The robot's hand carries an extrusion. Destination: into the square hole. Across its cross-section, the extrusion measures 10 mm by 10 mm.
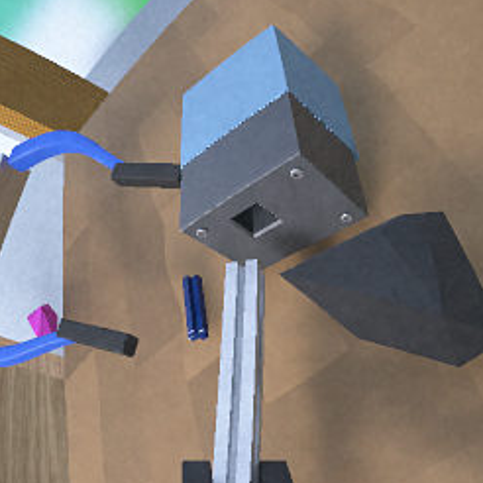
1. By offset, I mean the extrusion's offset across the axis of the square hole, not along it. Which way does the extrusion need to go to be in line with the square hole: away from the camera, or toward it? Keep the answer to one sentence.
It needs to go toward the camera.
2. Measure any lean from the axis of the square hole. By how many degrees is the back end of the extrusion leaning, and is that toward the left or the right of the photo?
4°, toward the left.
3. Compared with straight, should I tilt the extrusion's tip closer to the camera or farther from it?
Closer to the camera.
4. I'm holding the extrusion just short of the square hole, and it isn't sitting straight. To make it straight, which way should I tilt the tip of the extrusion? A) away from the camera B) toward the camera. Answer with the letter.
B
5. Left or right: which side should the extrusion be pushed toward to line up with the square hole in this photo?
right
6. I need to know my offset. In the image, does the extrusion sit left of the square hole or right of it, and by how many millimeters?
Left of it, 4.0 mm
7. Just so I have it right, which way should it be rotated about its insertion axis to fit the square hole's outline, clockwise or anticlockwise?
Anticlockwise
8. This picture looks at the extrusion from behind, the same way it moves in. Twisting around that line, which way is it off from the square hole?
Clockwise.
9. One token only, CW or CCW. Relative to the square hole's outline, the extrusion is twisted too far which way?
CW
